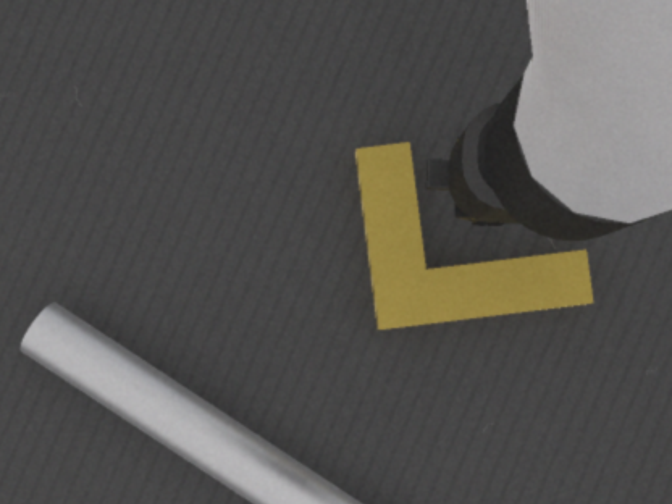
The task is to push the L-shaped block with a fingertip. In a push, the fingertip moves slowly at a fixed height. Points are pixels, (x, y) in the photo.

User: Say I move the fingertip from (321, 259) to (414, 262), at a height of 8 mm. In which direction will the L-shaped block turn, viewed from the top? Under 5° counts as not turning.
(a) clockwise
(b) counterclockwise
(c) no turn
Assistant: c
